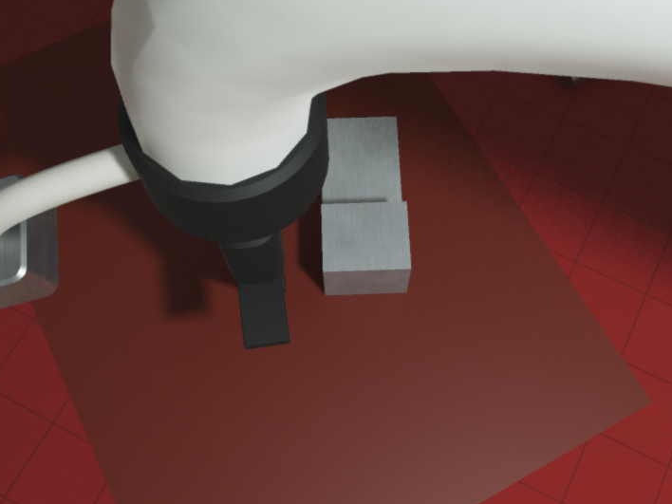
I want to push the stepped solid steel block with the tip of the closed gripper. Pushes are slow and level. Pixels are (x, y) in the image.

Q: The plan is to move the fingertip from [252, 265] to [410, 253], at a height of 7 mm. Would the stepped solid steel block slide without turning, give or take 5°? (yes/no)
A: no
